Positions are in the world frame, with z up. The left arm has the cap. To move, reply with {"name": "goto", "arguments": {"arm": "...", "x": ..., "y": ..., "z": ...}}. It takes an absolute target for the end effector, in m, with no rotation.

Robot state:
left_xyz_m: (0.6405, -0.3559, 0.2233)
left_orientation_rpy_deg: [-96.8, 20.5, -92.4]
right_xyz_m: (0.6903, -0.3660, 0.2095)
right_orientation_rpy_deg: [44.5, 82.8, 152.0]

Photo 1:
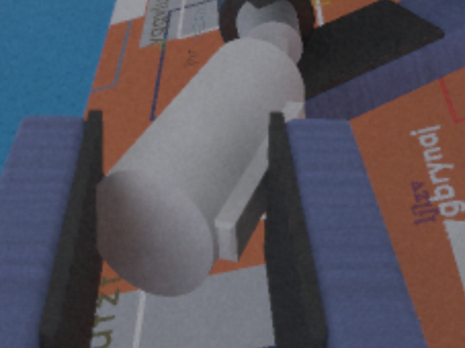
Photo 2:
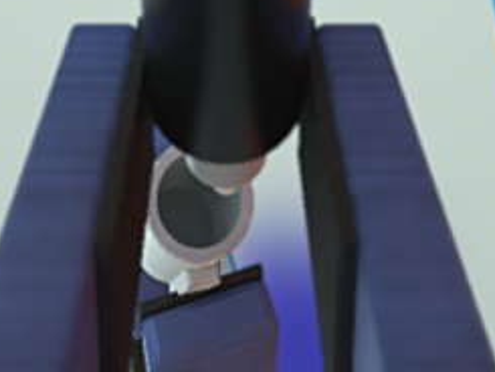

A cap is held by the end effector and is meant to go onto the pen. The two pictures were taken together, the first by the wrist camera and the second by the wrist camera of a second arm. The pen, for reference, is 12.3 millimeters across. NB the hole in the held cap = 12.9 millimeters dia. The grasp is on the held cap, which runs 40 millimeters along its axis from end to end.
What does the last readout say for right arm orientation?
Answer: [44.5, 82.8, 152.0]
